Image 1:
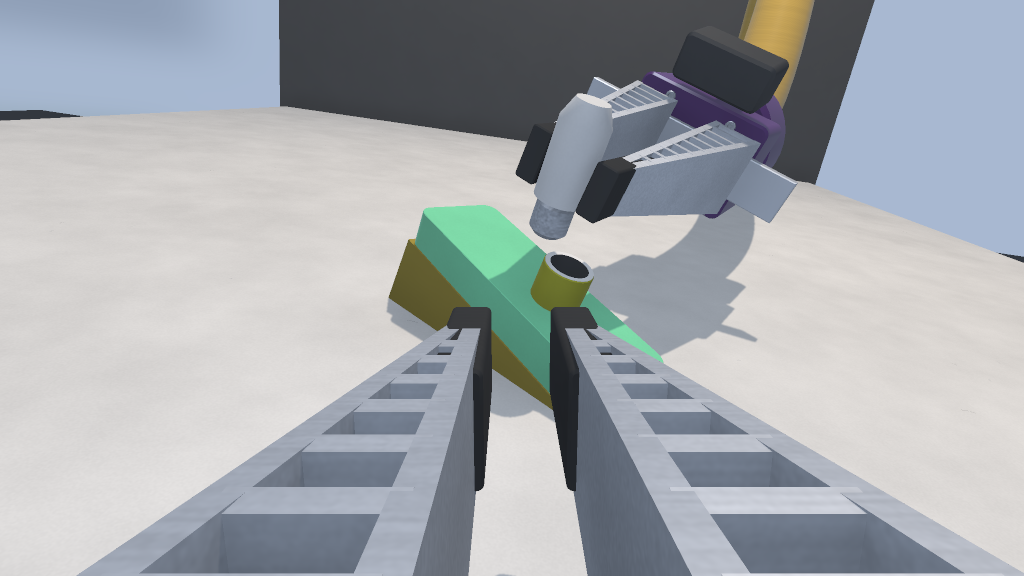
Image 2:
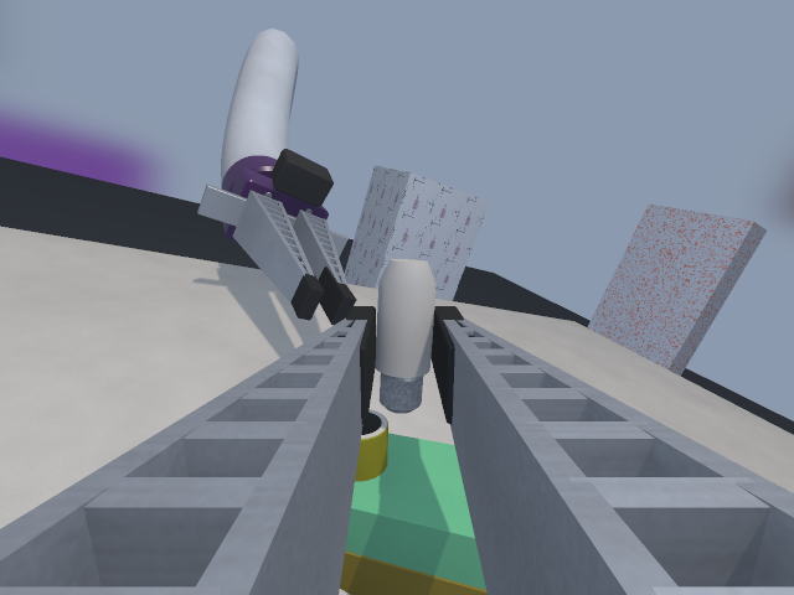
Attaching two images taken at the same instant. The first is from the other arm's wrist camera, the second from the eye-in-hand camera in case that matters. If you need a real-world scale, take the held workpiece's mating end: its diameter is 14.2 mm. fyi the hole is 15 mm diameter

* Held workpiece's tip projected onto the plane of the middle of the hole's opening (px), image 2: (399, 423)
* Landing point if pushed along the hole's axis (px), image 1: (540, 247)
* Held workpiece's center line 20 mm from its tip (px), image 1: (564, 183)
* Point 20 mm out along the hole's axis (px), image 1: (591, 218)
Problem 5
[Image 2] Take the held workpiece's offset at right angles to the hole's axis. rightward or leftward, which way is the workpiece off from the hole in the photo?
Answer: rightward
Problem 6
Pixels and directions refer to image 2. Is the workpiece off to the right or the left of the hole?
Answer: It's off to the right.
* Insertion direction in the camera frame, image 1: [-0.32, 0.79, 0.53]
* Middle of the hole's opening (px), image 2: (359, 422)
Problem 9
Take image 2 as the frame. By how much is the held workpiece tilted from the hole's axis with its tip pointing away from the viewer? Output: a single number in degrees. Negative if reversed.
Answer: -1
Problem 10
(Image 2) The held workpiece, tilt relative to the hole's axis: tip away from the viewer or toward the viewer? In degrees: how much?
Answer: 1 degree toward
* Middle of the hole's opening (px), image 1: (569, 266)
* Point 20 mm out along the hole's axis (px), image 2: (360, 367)
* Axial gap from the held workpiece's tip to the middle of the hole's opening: 6 mm
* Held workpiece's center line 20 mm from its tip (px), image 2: (403, 349)
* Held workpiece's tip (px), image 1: (546, 232)
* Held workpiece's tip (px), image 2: (400, 406)
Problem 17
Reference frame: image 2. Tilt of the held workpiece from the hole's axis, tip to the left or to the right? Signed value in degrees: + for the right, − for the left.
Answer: -2
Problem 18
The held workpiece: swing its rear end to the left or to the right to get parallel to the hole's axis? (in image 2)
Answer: Left
